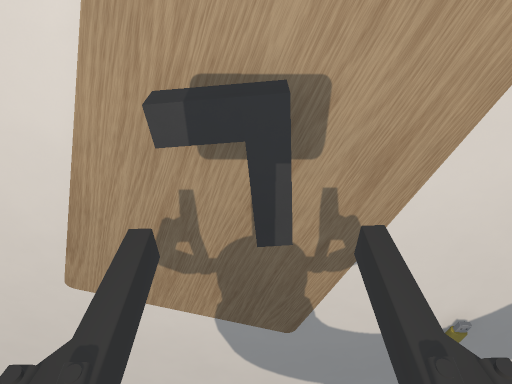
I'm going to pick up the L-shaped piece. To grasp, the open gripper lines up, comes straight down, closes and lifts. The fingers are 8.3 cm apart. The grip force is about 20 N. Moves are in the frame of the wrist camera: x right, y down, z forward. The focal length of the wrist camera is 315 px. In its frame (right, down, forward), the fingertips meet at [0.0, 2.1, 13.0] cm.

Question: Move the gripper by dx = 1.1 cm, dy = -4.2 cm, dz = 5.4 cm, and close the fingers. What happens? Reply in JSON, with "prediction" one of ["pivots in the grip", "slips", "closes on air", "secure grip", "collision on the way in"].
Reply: {"prediction": "secure grip"}

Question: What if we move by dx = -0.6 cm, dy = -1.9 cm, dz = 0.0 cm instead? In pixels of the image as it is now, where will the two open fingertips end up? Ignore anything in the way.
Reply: [141, 198] and [342, 195]

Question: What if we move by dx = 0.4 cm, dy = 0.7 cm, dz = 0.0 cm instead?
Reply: [166, 261] and [367, 258]

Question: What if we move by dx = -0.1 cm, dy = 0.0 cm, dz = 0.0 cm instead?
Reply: [154, 243] and [355, 240]

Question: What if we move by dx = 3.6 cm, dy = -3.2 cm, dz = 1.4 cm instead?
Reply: [244, 167] and [426, 165]

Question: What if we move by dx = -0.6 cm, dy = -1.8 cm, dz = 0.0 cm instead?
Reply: [142, 200] and [343, 197]

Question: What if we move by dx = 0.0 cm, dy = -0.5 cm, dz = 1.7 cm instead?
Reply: [167, 227] and [345, 224]

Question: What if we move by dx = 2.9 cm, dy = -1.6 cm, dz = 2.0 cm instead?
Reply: [229, 202] and [404, 199]
